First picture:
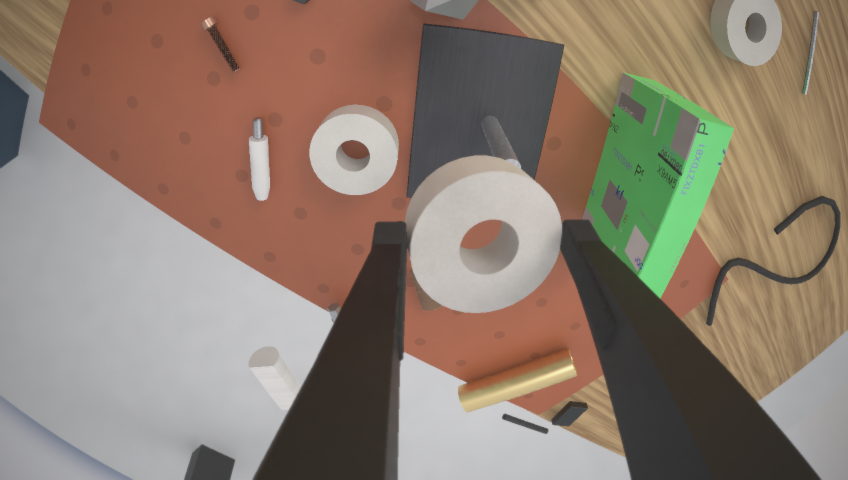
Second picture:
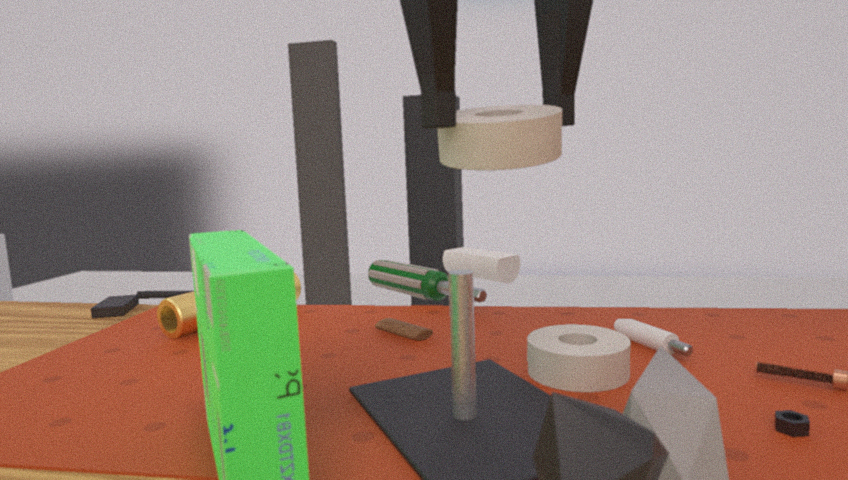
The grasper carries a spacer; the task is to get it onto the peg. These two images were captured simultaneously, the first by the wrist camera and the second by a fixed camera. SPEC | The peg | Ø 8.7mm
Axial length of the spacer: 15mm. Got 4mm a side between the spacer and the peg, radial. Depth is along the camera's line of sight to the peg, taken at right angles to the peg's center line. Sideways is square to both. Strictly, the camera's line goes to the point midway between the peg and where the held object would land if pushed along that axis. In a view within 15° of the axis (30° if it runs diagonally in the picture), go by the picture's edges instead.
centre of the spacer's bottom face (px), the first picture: (475, 224)
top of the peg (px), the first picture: (510, 169)
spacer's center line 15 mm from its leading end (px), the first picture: (489, 247)
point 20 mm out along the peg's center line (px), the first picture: (520, 193)
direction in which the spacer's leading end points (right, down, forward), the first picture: [-0.14, -0.44, 0.89]
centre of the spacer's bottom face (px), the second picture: (500, 156)
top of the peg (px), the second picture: (460, 271)
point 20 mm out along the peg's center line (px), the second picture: (459, 215)
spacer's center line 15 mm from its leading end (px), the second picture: (498, 114)
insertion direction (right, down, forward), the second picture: [0.04, 0.99, 0.14]
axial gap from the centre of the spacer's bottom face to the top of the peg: 40 mm
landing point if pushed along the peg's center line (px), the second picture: (502, 265)
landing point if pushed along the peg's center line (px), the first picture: (463, 168)
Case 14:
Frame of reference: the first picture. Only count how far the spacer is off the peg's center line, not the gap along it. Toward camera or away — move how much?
6 mm away from the camera.
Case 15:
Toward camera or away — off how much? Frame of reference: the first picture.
6 mm toward the camera.
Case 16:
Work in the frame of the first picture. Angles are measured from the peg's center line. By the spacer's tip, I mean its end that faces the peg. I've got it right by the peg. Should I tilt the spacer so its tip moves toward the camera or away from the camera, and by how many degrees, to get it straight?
Tip toward the camera, 5°
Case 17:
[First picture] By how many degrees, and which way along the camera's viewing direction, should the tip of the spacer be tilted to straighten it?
5° toward the camera
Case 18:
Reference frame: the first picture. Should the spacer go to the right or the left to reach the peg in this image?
The right
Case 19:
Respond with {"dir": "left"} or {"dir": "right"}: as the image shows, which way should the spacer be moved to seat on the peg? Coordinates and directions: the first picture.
{"dir": "right"}
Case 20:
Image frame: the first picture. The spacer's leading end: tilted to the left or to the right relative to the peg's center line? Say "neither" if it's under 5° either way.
left
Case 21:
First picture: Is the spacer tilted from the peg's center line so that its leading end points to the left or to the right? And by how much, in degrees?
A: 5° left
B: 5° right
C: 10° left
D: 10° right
C
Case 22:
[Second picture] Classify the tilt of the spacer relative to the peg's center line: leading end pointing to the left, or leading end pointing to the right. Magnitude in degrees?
right, 1°
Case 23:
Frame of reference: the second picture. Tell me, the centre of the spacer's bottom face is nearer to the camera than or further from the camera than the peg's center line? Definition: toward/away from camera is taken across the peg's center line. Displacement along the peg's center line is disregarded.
further
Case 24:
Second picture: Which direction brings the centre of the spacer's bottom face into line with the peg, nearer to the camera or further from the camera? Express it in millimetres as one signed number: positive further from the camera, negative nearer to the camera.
-10
